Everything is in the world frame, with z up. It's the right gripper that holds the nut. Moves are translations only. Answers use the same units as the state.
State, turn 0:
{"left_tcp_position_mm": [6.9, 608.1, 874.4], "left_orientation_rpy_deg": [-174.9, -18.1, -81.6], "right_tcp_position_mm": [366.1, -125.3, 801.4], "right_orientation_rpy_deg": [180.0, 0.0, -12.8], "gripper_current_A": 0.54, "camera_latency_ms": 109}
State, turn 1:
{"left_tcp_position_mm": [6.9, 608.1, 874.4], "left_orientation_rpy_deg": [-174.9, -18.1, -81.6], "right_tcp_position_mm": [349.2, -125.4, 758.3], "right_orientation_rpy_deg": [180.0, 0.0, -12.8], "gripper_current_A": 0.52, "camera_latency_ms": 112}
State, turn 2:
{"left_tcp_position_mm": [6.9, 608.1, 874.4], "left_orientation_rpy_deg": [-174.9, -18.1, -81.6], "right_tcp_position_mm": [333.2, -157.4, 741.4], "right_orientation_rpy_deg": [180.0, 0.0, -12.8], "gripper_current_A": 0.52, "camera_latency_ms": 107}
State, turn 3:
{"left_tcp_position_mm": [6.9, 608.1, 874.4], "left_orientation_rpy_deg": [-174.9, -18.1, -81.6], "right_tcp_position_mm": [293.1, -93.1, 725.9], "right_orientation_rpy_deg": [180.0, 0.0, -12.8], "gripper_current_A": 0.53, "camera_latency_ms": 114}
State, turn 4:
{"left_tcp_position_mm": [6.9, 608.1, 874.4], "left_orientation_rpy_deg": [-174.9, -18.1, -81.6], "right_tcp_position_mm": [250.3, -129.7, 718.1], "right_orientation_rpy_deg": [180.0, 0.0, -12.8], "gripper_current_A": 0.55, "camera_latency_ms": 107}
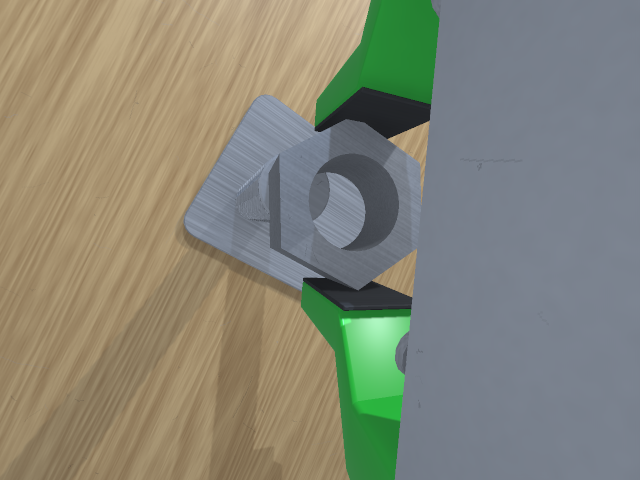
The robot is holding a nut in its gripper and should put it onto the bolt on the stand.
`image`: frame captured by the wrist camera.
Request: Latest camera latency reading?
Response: 107 ms

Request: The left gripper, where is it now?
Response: [6.9, 608.1, 874.4]

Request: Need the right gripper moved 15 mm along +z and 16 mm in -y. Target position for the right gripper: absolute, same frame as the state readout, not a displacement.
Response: [250.3, -145.7, 733.1]

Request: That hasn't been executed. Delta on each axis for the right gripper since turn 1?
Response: [-98.9, -4.3, -40.2]
